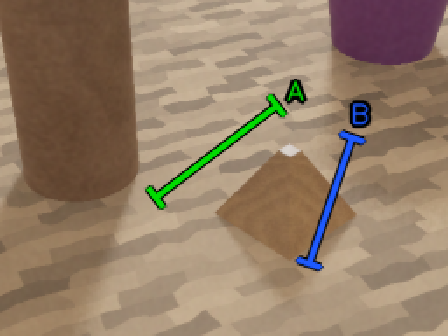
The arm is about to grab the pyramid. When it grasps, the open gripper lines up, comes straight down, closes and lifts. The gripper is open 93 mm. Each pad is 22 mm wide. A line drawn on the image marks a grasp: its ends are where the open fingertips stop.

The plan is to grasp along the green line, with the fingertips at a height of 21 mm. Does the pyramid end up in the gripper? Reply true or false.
false
